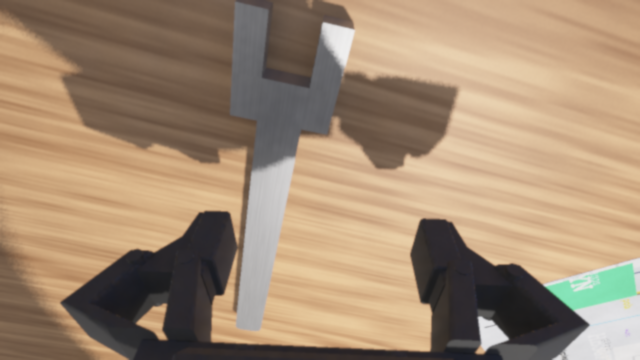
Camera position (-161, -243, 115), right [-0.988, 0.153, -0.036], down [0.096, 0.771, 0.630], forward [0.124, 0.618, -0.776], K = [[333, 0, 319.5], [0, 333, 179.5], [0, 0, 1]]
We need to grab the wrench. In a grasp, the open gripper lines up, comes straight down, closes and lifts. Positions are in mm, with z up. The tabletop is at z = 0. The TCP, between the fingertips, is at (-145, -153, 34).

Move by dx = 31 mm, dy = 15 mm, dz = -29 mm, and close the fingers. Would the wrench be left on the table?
No.

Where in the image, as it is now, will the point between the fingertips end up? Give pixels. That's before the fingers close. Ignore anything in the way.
(265, 214)

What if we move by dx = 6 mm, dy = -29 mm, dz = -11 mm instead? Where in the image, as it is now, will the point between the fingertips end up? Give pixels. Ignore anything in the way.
(295, 152)

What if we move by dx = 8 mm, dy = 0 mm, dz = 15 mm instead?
(297, 270)

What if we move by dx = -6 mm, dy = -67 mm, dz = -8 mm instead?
(309, 29)
